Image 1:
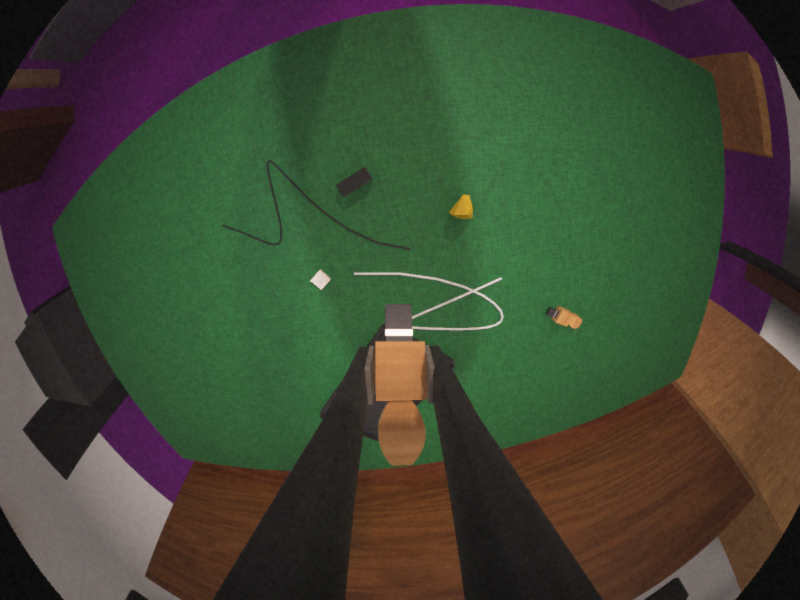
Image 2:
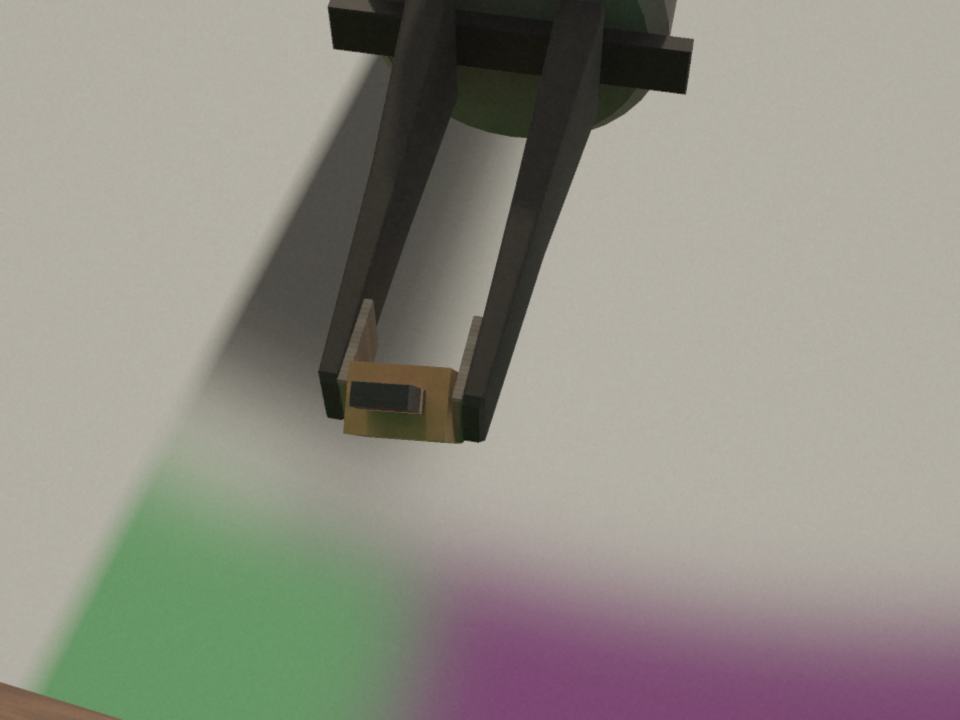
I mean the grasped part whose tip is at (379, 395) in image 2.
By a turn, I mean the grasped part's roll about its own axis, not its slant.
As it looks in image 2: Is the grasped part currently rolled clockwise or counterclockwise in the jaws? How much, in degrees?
5 deg counterclockwise
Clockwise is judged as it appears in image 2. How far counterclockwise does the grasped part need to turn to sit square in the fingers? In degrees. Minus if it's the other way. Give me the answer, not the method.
-5
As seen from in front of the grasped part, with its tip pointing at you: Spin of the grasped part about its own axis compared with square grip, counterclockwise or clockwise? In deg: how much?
5 deg counterclockwise
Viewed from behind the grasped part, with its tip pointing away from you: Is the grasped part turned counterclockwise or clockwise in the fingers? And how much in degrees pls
5 deg clockwise
